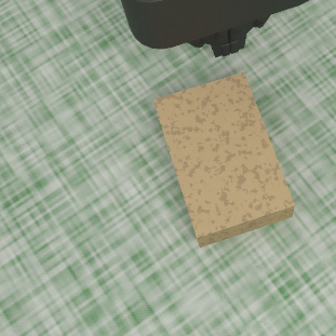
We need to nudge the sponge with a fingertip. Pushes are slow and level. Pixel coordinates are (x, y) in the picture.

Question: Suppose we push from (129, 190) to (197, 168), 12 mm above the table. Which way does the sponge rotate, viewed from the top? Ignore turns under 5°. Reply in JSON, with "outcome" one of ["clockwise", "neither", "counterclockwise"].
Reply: {"outcome": "neither"}
